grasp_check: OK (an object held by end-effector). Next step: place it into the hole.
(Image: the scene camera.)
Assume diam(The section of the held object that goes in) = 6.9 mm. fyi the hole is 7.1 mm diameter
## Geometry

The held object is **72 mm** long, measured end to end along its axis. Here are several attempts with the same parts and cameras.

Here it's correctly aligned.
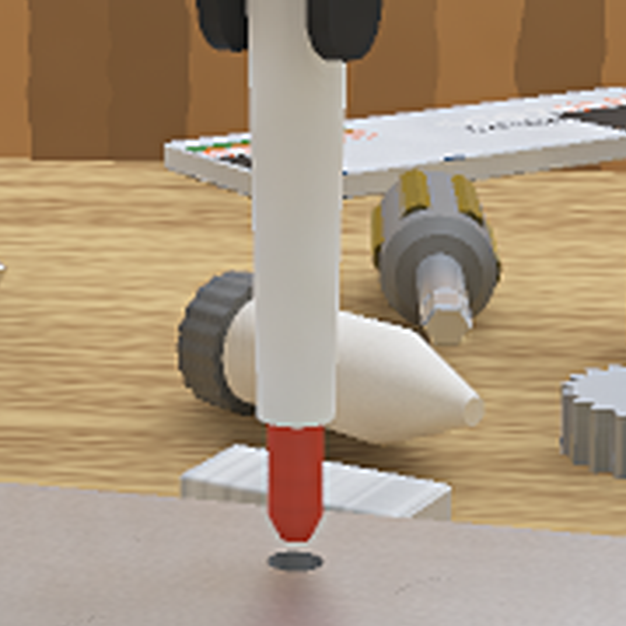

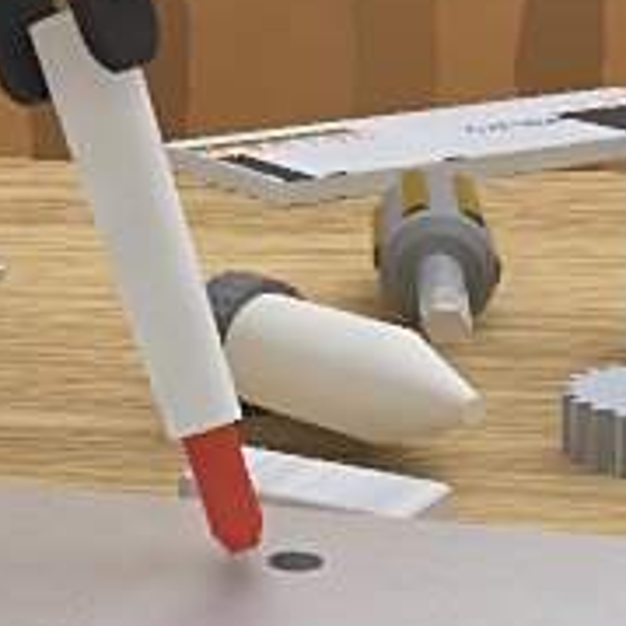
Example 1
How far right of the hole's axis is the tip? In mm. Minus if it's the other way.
-6

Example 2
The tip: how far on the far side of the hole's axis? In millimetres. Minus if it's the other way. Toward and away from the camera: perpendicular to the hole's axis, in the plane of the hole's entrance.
0

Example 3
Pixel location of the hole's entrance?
[295, 561]

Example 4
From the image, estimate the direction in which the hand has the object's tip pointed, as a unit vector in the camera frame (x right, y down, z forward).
[0.30, 0.95, -0.05]

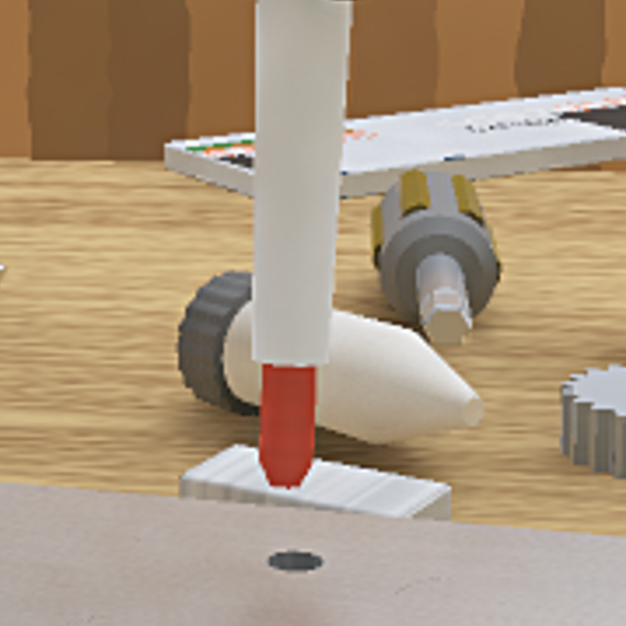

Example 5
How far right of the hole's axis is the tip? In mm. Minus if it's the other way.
-1

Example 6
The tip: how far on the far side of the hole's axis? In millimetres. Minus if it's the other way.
2

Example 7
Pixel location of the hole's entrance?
[295, 561]

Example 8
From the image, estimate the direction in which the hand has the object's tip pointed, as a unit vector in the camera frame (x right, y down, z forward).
[-0.03, 1.00, 0.09]

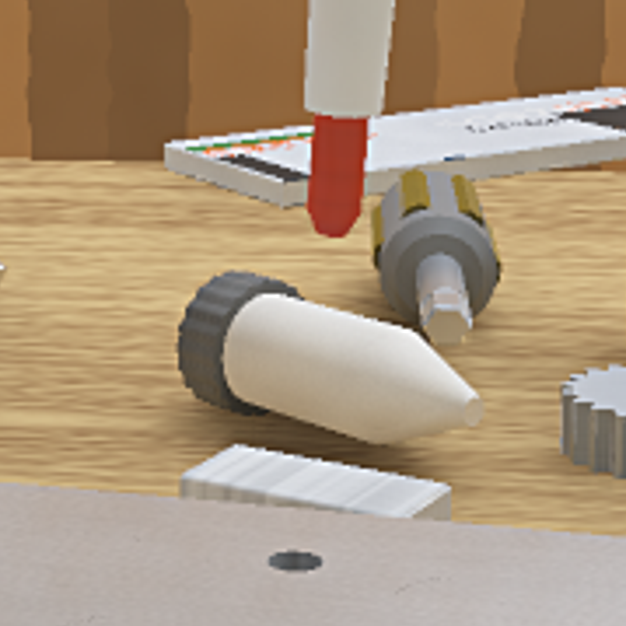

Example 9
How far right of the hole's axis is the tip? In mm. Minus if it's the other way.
4

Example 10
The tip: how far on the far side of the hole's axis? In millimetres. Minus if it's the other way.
6

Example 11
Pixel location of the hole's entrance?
[295, 561]

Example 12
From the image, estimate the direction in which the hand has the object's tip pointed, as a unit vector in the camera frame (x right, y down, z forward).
[-0.05, 0.97, 0.25]

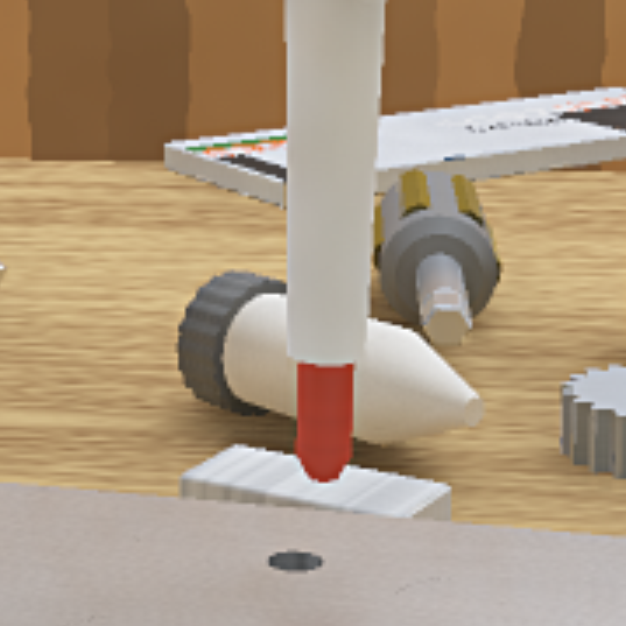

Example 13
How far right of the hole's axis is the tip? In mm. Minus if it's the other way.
3

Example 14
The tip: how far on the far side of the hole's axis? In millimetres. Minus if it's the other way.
-2

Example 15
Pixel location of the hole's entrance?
[295, 561]

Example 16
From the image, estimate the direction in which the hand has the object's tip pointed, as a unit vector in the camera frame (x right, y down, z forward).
[0.00, 0.97, 0.22]

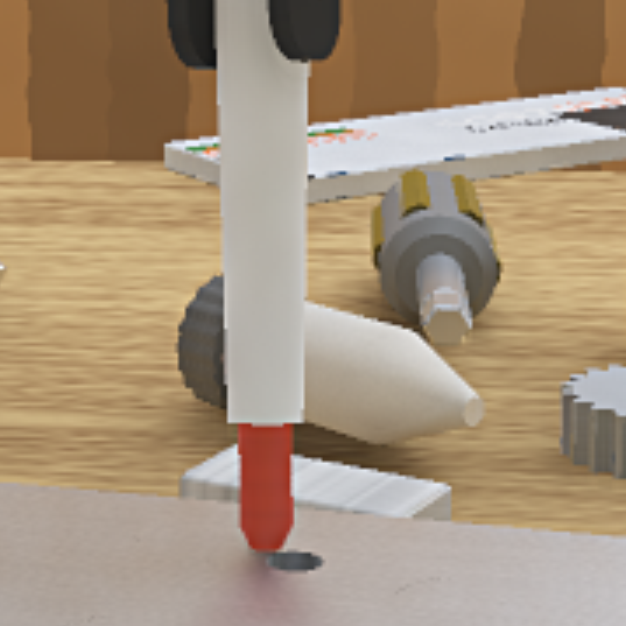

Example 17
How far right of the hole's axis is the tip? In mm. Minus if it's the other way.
-4

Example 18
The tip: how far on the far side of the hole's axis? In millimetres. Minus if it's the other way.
2

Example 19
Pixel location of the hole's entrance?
[295, 561]

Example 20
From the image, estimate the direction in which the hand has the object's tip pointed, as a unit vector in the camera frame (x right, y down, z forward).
[0.00, 1.00, -0.07]
